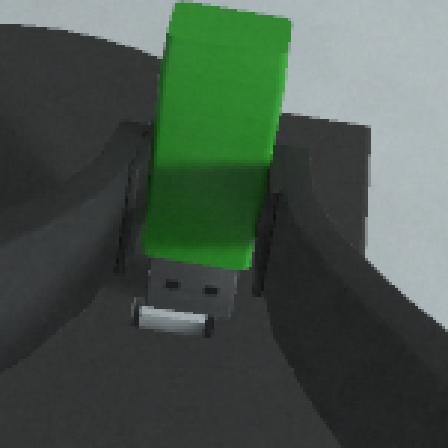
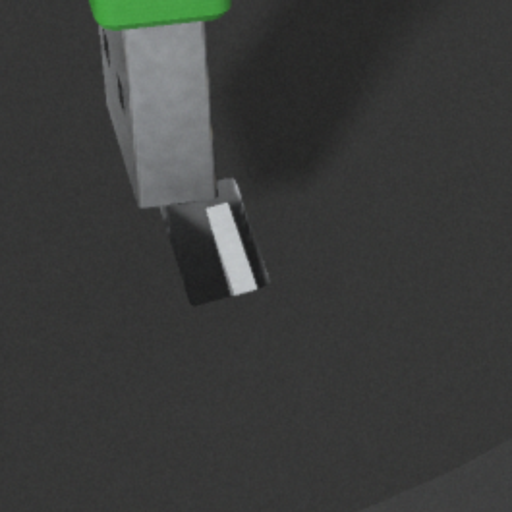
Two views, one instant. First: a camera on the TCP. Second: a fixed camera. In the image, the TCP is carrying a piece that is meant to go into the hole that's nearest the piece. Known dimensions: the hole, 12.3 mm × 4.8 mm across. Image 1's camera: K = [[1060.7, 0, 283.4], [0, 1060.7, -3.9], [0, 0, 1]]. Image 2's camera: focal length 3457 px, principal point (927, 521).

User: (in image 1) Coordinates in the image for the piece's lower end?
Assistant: (189, 300)
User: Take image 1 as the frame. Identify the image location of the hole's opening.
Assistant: (172, 317)
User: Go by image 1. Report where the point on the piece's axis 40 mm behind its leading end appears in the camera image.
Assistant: (221, 86)
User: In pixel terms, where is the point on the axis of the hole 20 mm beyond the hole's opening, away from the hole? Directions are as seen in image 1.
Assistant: (180, 245)
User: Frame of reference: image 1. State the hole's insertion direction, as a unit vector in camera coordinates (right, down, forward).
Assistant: [-0.13, 0.70, 0.71]
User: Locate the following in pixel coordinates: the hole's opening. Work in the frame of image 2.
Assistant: (212, 240)
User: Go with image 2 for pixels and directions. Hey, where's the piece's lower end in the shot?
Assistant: (161, 152)
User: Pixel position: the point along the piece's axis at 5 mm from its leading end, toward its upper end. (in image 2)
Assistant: (155, 76)
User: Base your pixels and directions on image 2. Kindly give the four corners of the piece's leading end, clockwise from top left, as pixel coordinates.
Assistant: (106, 104), (183, 95), (219, 201), (138, 212)
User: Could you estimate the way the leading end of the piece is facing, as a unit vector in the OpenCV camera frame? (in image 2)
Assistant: [-0.06, 0.79, 0.61]
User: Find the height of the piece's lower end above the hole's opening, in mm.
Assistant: 8.2 mm
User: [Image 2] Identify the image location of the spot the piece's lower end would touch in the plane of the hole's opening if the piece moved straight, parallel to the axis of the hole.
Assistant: (196, 267)
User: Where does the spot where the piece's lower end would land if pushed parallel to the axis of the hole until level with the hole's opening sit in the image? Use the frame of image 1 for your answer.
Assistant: (186, 328)
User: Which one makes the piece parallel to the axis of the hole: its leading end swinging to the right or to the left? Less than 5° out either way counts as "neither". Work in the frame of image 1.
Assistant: neither
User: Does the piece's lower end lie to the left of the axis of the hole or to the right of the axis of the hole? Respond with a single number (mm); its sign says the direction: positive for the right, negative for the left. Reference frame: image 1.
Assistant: +2.2
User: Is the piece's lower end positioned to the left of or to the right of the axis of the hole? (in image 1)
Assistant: right
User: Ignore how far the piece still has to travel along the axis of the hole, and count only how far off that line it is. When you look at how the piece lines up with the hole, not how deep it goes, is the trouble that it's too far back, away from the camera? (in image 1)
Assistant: No
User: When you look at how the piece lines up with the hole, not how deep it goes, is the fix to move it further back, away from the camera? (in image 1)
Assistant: Yes
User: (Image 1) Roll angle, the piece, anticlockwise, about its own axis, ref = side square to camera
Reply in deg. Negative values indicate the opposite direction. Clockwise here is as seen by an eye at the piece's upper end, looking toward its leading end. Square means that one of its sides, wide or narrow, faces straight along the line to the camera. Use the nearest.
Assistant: -1
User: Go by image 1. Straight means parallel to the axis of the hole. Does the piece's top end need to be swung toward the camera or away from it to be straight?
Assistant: The top end needs to be swung toward the camera.
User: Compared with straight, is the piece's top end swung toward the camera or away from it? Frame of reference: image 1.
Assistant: The top end is swung away from the camera.
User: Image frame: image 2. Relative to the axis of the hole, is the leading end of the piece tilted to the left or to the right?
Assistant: left
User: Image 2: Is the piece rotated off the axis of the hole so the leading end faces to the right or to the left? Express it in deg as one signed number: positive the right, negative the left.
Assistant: -10
